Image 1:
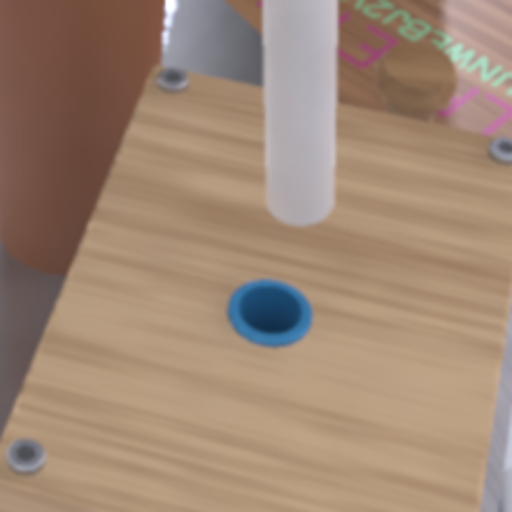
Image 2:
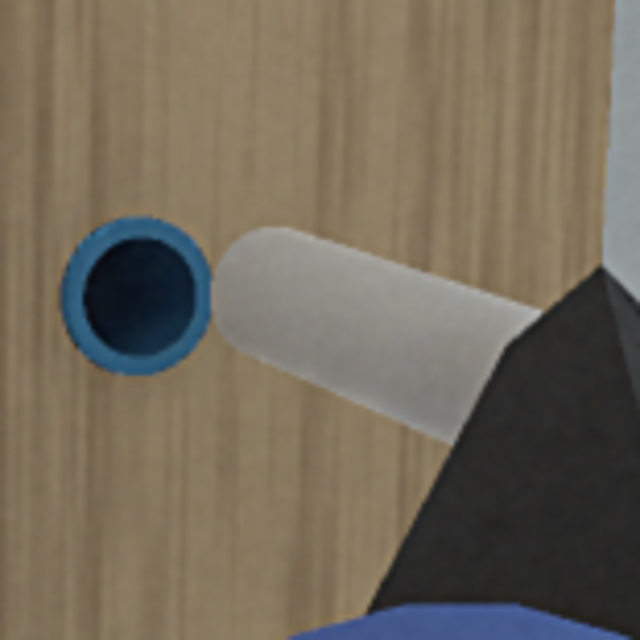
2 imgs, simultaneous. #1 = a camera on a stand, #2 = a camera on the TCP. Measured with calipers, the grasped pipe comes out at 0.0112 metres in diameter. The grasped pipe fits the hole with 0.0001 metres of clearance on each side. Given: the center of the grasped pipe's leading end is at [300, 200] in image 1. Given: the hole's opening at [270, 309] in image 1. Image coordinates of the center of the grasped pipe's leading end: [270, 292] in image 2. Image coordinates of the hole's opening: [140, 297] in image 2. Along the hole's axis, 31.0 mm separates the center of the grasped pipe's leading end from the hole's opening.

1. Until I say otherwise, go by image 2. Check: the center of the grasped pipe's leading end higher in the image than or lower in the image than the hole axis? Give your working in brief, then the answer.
Tip at [270, 292], hole at [140, 297]
Gap along the axis ≈ 31.0 mm
Pushed straight in, it lands at [160, 269]
Its miss has a component of 31.8 px up in the image
Scale that way ≈ 10.51 px/mm
Offset = 31.8 / 10.51 = 3.0 mm
=> Higher

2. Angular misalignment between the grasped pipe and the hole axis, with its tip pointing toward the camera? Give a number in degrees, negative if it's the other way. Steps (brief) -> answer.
If it were straight, the grasped pipe would be seen about 20° from end-on
It's seen about 26° from end-on
Its back end leans 26 - 20 = 6° away from the camera, so its tip points toward the camera
=> 6

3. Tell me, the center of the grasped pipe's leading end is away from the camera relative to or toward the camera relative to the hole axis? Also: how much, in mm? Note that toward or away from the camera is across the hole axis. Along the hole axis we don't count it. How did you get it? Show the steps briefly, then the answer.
Image 2: tip at [270, 292], hole at [140, 297]
Image 1: tip at [300, 200], hole at [270, 309]
Let g be the gap along the axis, d the offset away from image 2's camera, and s the offset downward in image 2
s ≈ -3.0 mm
In image 2 it looks 10.7 mm out along the axis: 0.3 g + 0.95 d + 0.02 s = 10.7
In image 1 it looks 18.8 mm out along the axis: 0.66 g - 0.71 d + 0.24 s = 18.8
Solving: g = 31.2 mm, d = 1.5 mm
=> Away, 1.5 mm
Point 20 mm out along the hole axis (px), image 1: [280, 233]
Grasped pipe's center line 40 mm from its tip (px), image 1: [300, 26]
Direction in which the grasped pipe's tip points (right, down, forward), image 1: [0.12, 0.73, 0.67]
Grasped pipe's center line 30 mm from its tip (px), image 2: [433, 355]
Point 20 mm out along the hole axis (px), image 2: [206, 313]
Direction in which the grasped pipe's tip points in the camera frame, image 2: [-0.34, -0.28, 0.90]
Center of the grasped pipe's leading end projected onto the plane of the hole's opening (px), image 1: [282, 321]
